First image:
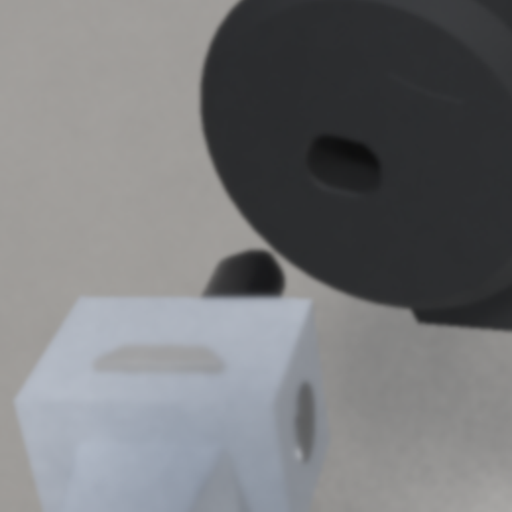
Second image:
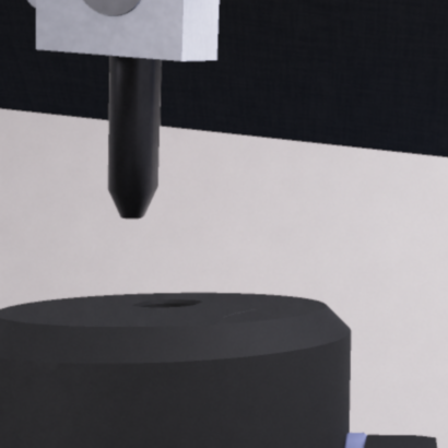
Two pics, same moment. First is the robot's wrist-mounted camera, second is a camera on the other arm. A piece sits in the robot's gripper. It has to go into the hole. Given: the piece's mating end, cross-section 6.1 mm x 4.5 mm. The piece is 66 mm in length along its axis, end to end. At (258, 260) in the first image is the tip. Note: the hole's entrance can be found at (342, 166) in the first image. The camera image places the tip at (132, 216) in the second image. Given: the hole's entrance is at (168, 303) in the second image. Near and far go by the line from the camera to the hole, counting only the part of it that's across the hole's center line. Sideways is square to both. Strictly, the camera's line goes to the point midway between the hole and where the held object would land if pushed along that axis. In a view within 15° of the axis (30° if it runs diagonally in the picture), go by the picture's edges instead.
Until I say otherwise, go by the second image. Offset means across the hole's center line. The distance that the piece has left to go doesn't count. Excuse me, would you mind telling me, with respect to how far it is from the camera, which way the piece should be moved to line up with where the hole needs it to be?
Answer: Nearer the camera
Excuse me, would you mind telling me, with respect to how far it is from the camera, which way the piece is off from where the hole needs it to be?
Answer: Too far from the camera
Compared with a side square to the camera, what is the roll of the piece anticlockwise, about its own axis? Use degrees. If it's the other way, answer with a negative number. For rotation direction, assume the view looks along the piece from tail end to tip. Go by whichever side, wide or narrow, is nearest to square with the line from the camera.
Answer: -15
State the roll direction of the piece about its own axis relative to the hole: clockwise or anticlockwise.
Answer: Anticlockwise
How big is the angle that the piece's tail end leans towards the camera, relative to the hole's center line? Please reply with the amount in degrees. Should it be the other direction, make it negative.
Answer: 12
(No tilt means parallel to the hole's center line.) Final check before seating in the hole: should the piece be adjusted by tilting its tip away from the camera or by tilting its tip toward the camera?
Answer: It should be adjusted by tilting its tip 12° toward the camera.
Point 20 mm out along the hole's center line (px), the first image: (250, 286)
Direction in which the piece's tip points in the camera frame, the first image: [0.05, -0.53, 0.85]
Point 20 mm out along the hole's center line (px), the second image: (173, 109)
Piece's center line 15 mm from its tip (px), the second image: (135, 77)
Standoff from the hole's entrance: 8.9 mm
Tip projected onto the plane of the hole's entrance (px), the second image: (130, 298)
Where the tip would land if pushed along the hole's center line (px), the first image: (297, 209)
